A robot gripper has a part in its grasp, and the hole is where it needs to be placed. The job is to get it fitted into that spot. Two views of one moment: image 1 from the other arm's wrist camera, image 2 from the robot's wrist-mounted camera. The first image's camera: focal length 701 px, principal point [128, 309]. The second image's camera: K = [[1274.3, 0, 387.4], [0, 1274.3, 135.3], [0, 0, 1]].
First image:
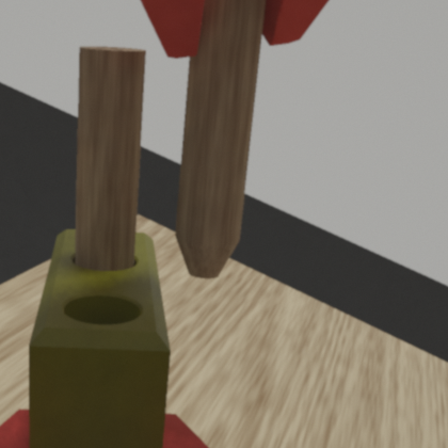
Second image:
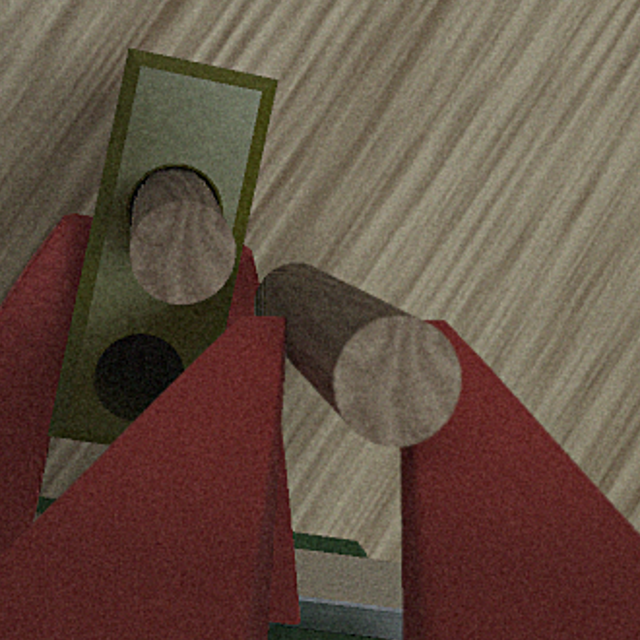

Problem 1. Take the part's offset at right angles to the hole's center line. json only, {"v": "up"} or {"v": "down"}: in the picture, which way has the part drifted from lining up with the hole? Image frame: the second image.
{"v": "up"}

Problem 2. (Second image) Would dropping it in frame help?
Yes

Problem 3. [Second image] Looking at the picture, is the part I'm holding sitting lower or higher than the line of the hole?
higher

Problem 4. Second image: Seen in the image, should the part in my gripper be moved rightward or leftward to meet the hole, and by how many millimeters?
Leftward, 20.7 mm

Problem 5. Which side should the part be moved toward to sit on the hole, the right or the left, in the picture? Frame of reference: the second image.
left

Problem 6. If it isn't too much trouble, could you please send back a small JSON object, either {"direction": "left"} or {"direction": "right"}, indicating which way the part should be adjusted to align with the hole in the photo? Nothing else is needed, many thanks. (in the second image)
{"direction": "left"}

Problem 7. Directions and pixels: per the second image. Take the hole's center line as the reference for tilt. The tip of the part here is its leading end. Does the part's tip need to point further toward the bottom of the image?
No

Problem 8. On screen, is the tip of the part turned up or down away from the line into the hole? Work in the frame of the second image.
down

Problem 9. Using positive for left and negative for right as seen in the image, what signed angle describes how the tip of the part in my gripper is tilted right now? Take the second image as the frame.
2°

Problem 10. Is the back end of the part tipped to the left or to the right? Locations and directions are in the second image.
right
